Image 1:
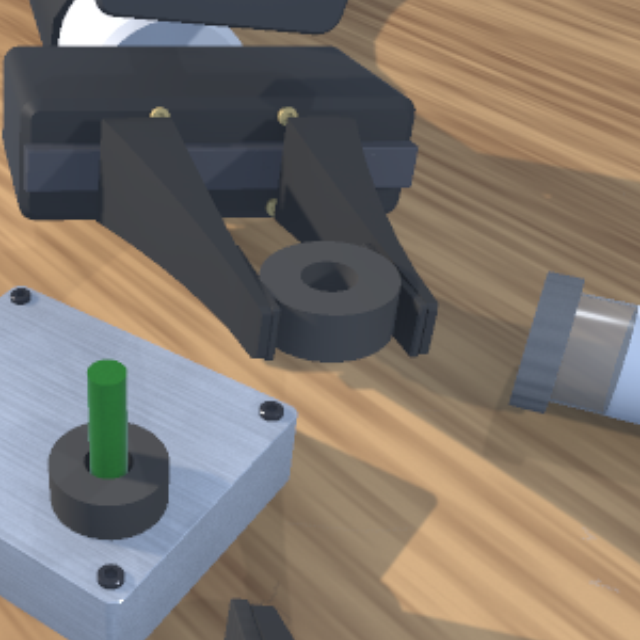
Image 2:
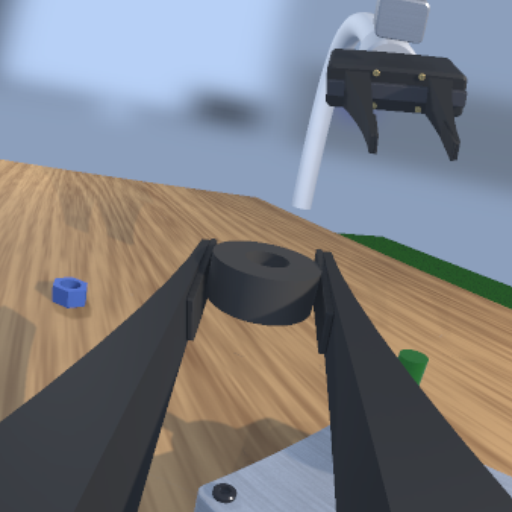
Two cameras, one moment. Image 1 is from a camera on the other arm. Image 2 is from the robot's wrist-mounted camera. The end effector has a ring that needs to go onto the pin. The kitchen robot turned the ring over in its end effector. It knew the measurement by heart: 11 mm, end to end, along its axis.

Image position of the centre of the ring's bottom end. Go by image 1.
[324, 323]
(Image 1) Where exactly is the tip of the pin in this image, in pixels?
[107, 372]
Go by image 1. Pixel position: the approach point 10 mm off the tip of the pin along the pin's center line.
[106, 334]
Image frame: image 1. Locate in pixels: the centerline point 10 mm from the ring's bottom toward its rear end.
[328, 281]
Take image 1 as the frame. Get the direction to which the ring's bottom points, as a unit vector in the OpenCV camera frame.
[0.07, 0.79, 0.61]
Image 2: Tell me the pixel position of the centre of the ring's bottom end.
[258, 300]
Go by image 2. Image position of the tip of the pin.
[414, 356]
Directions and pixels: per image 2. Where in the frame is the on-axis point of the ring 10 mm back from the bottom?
[266, 263]
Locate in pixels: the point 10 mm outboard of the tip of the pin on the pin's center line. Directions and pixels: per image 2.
[425, 322]
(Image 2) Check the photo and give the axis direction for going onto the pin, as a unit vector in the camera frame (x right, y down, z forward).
[-0.19, 0.98, 0.06]
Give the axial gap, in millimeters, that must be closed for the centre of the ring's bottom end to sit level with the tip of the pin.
8.5 mm
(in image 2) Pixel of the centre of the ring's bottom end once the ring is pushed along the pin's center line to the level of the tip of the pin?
[252, 330]
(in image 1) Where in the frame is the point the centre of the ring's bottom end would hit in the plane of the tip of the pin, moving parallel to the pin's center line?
[319, 356]
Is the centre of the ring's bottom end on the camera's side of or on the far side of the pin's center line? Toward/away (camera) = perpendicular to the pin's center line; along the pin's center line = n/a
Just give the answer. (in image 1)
Far side
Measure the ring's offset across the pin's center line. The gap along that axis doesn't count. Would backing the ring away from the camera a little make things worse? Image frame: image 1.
Yes
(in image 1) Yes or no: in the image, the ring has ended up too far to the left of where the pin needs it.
No
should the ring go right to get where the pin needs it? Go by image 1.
no
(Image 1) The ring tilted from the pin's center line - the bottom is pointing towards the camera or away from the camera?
Towards
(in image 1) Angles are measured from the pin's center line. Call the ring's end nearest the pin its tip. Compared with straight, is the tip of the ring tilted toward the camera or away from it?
The tip is tilted 3° toward the camera.
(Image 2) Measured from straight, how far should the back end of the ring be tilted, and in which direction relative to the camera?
3°, away from the camera
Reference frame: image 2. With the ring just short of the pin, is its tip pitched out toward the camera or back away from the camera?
Back away from the camera
